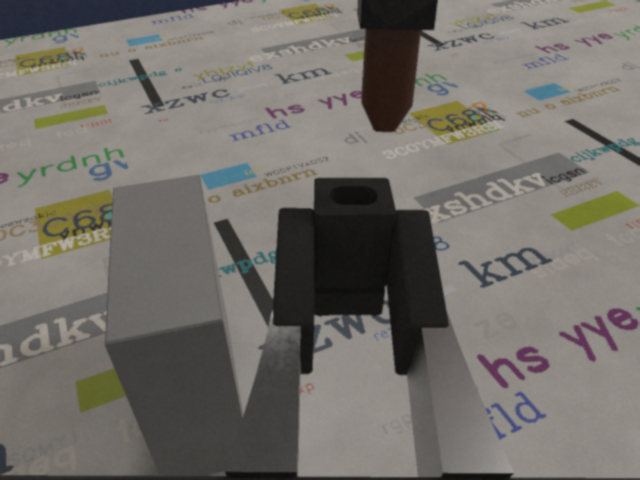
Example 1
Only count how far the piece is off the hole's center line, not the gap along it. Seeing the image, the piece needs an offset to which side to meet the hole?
The left

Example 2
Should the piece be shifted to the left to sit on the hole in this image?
Yes

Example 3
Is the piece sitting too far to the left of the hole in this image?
No

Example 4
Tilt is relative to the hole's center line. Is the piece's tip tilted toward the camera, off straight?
Yes.

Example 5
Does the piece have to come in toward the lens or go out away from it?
in

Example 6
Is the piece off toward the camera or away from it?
away

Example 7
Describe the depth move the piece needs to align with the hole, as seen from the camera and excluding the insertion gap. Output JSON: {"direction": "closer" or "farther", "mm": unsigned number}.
{"direction": "closer", "mm": 1.2}
